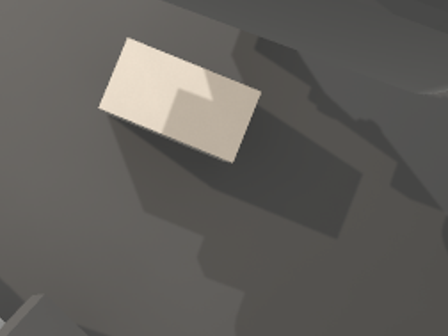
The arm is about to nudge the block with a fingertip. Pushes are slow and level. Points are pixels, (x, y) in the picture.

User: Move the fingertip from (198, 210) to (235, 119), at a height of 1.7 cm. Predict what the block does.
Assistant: It slides, and turns counterclockwise by about 40° (seen from above).
